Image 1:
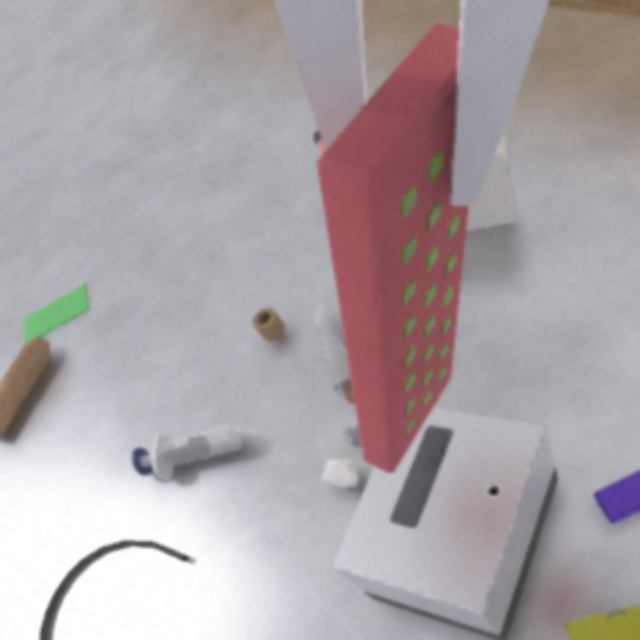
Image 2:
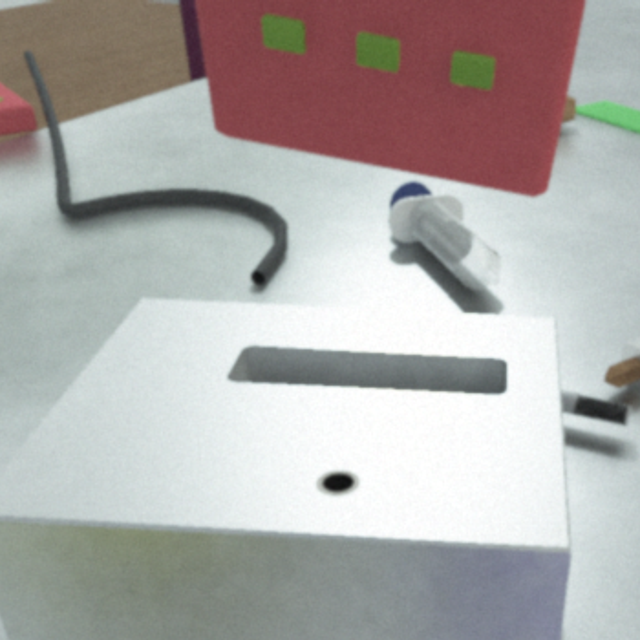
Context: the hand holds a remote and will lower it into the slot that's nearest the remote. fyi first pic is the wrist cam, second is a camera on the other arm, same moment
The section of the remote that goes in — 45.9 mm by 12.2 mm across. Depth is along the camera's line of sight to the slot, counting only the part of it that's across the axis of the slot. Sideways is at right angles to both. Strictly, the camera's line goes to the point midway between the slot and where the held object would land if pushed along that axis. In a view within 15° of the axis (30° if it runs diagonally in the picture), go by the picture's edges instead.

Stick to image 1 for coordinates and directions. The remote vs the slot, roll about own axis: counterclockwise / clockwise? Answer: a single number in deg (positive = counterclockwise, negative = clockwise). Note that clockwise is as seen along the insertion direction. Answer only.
-6
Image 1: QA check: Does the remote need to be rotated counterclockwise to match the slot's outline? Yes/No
Yes
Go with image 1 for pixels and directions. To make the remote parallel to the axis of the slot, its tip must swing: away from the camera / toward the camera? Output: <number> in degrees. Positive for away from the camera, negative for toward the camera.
-10
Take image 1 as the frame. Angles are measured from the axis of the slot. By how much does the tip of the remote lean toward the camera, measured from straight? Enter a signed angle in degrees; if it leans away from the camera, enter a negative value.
-10°
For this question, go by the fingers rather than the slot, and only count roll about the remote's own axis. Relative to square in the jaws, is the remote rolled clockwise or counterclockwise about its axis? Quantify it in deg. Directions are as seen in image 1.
clockwise, 28°
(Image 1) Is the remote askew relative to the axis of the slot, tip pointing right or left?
left
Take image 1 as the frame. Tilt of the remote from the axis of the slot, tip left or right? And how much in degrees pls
left, 15°
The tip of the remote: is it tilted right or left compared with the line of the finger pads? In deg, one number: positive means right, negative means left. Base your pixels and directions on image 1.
0
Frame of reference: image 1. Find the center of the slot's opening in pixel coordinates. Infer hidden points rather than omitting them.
(422, 475)
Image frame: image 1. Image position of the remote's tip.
(408, 418)
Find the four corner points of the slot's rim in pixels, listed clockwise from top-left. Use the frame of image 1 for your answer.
(427, 424), (455, 429), (416, 529), (388, 522)
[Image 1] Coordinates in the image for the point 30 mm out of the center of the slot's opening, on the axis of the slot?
(398, 439)
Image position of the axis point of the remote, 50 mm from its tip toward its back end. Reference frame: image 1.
(407, 324)
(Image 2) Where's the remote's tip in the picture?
(387, 147)
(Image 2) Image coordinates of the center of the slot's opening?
(370, 369)
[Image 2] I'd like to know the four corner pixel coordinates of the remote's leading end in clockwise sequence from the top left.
(248, 100), (545, 158), (536, 198), (224, 136)
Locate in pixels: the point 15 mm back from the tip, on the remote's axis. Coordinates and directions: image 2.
(390, 42)
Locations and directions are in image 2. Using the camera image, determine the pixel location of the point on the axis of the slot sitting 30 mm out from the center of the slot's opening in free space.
(363, 195)
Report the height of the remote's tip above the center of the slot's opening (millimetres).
38.8 mm
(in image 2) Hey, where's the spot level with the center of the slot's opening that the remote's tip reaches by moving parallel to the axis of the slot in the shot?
(393, 387)
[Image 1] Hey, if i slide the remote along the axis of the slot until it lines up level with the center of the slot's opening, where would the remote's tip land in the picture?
(437, 467)
